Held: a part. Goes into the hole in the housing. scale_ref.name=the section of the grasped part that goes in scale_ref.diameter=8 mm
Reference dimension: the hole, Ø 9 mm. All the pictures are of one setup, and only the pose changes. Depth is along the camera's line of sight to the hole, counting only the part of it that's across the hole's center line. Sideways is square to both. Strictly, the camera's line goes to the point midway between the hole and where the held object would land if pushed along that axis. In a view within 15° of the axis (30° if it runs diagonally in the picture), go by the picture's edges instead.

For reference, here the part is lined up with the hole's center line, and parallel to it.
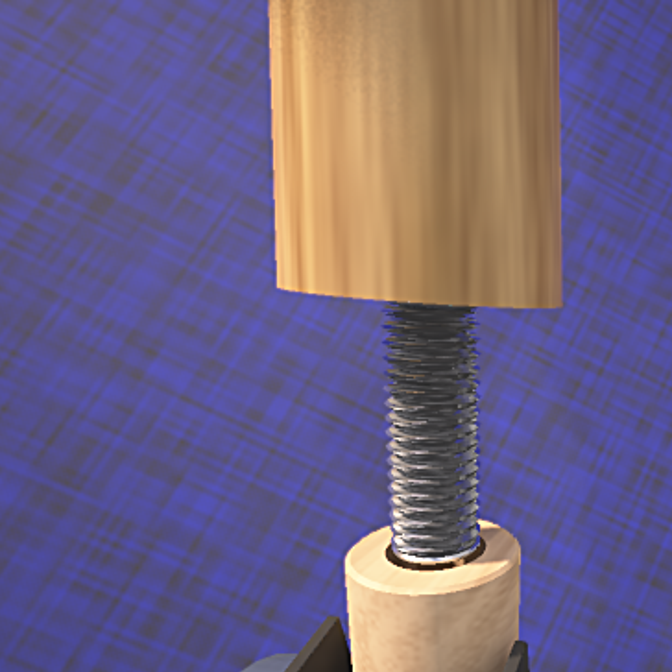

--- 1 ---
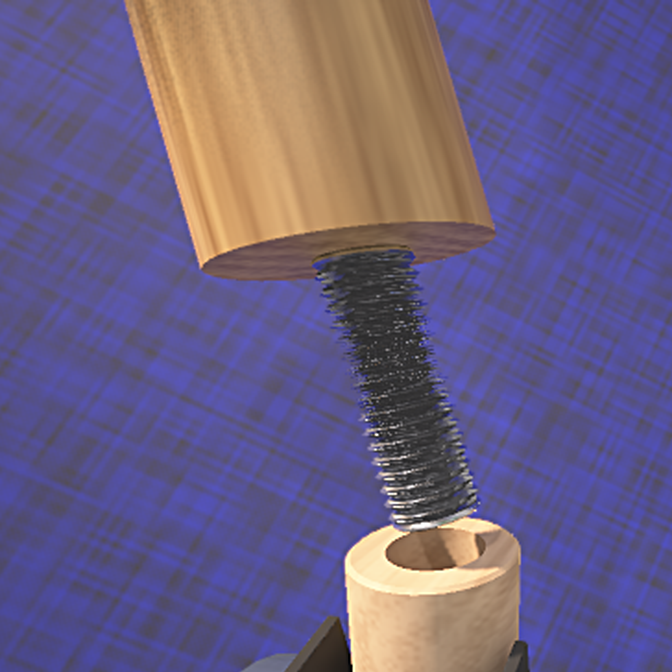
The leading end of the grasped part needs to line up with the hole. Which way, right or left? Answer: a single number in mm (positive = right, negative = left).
0

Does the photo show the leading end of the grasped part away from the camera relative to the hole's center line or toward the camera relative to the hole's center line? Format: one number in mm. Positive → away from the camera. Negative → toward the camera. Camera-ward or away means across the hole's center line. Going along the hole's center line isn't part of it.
-1

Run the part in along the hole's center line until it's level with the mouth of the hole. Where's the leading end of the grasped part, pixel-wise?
(439, 554)

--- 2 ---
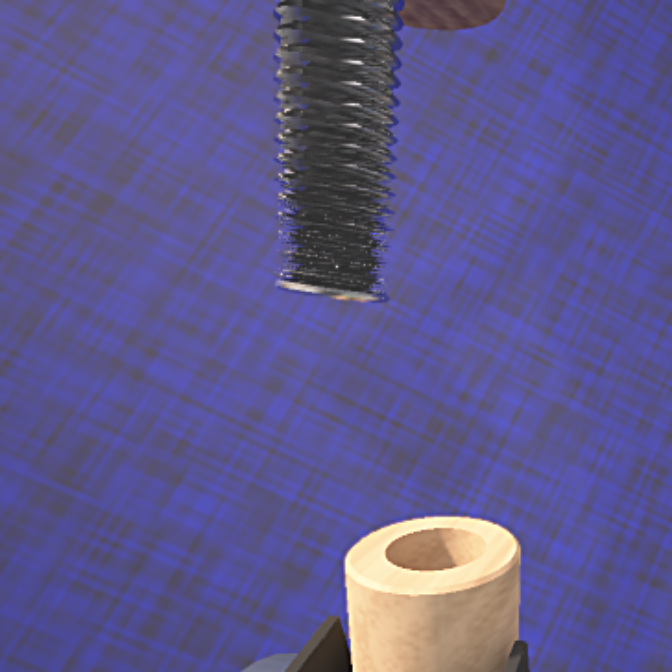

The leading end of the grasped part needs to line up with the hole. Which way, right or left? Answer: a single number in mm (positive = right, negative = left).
7

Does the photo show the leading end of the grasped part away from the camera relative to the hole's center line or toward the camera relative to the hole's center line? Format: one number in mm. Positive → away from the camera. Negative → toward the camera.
-1

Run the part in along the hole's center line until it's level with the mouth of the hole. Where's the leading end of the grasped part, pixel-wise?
(352, 560)

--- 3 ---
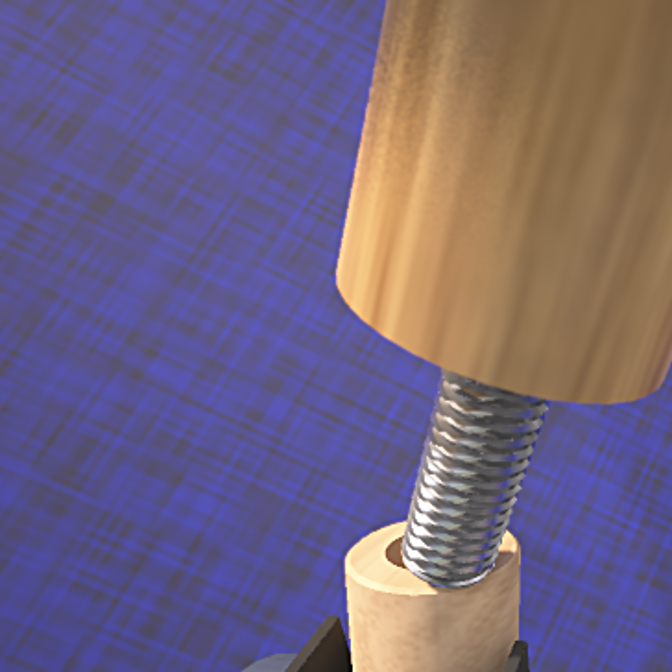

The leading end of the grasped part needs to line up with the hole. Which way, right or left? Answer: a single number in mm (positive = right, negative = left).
-1

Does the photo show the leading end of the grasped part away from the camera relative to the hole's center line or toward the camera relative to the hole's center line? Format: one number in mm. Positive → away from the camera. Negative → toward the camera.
-5

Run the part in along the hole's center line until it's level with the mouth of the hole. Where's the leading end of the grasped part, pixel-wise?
(449, 571)

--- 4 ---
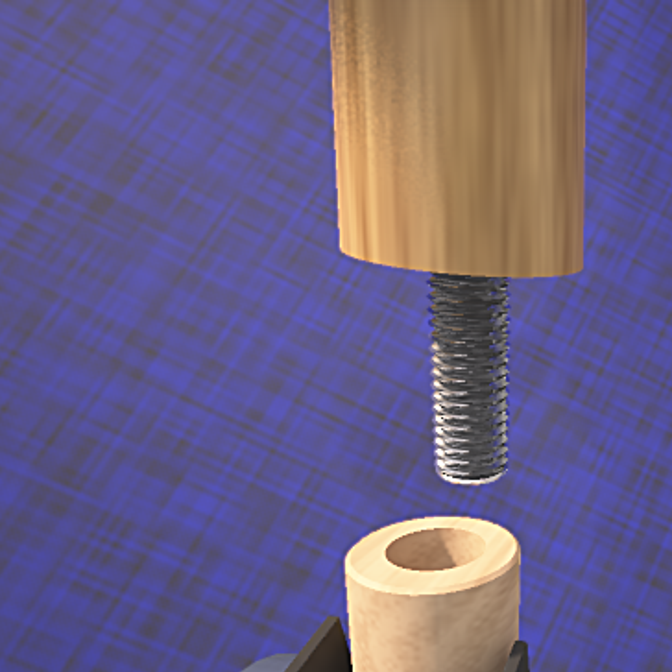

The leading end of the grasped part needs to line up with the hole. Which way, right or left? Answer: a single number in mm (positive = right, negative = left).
-4

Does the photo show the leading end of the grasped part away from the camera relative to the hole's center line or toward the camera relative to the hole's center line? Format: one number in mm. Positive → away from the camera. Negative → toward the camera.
11

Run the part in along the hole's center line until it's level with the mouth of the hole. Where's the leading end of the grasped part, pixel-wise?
(472, 503)

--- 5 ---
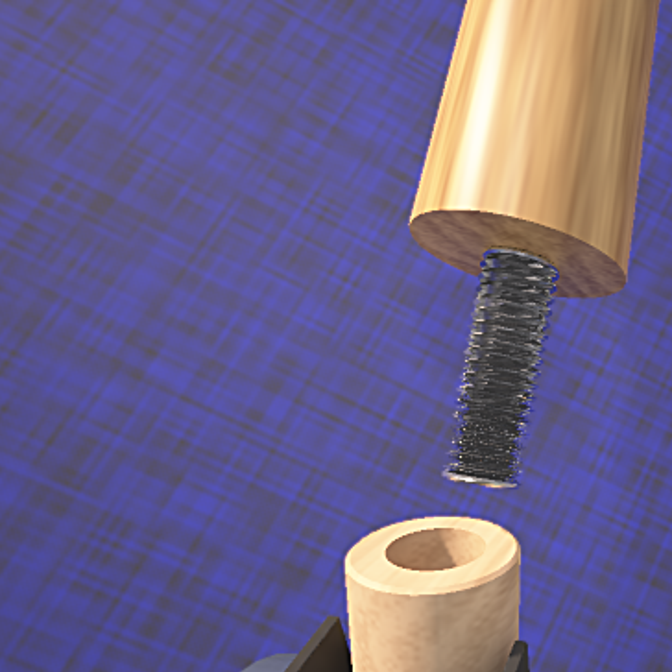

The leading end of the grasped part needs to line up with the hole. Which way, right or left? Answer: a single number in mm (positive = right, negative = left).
-4

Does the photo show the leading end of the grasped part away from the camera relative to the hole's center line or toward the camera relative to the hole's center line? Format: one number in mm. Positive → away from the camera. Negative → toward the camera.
4

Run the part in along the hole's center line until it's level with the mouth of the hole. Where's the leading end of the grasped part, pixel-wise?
(481, 528)

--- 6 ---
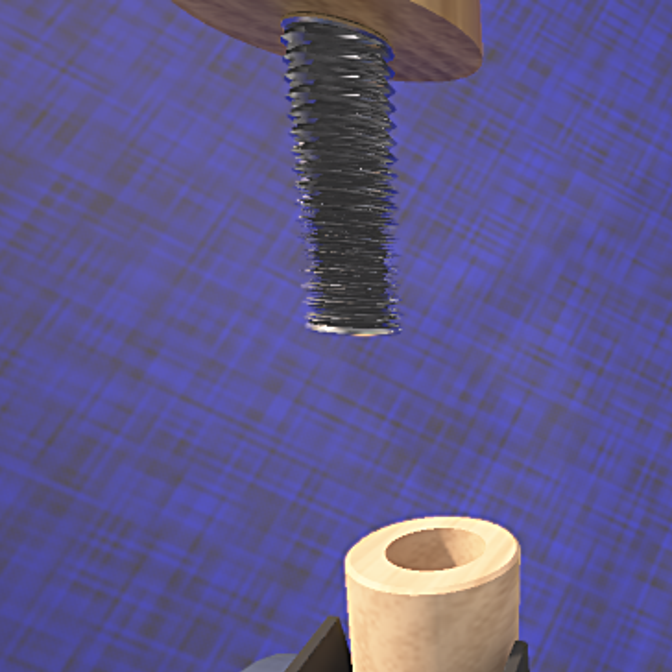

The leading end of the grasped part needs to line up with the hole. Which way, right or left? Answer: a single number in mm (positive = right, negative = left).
6

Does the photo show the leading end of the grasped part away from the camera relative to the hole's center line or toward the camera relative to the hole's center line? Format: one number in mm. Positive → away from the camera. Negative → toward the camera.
5

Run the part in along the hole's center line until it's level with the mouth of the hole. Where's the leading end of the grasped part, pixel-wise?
(367, 530)

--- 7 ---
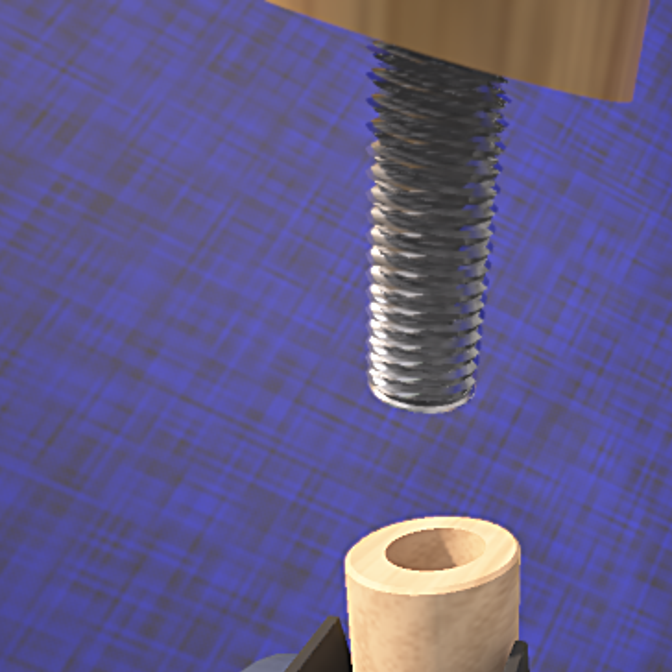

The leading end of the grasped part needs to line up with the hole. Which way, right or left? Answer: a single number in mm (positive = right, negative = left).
1

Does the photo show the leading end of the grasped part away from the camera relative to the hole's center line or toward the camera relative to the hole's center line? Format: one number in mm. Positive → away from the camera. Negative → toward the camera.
-5

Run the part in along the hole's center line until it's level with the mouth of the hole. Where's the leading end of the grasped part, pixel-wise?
(427, 574)
